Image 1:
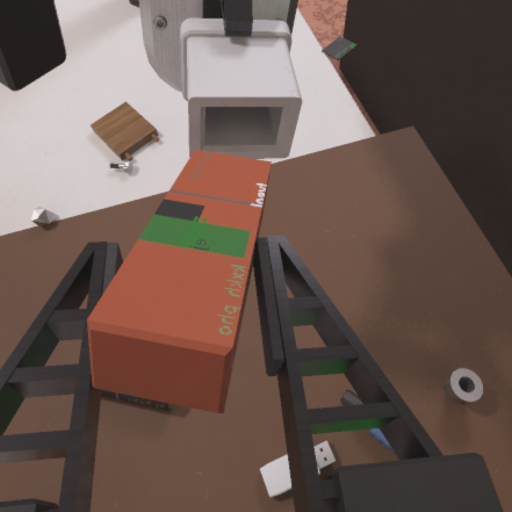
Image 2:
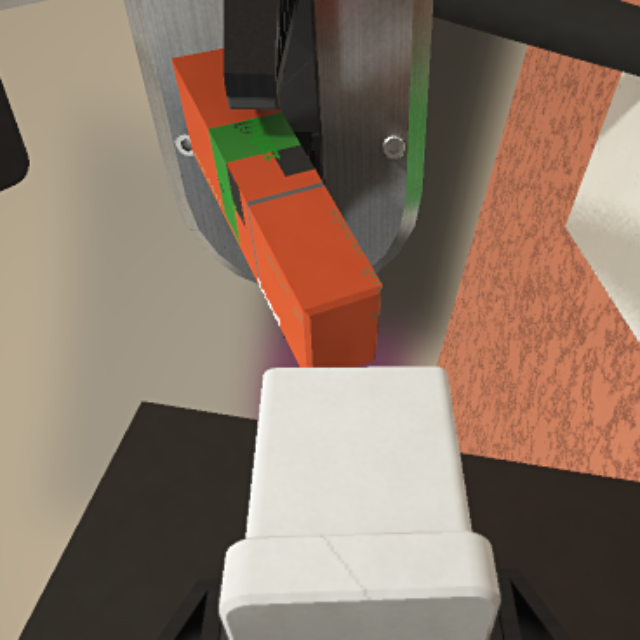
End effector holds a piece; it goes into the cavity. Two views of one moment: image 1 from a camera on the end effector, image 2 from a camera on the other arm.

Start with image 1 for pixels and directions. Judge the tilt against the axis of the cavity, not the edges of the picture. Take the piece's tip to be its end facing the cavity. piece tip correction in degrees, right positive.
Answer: -11
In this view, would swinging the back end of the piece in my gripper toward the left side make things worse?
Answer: Yes
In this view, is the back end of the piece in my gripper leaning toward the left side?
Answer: Yes
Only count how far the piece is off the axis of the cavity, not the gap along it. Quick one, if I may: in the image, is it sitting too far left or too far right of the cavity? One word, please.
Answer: left
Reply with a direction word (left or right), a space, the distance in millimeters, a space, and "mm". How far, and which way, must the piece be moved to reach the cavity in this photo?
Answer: right 3.9 mm
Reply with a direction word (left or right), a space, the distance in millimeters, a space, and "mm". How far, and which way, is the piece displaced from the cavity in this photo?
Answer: left 3.9 mm
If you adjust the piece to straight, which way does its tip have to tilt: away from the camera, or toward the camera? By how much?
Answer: Toward the camera, 26 degrees
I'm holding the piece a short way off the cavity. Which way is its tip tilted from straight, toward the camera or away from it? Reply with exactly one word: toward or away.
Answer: away
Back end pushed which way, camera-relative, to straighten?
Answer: Away from the camera.
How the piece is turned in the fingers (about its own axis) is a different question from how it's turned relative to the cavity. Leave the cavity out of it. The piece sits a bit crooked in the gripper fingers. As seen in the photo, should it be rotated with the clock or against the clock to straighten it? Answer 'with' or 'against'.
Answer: against
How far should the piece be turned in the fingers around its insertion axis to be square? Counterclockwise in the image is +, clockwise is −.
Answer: 4°
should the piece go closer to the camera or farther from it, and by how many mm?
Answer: farther from the camera, 2.1 mm
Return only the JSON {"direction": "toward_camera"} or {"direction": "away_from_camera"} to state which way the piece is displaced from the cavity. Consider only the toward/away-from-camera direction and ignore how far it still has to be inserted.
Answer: {"direction": "toward_camera"}
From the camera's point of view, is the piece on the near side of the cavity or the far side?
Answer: The near side.
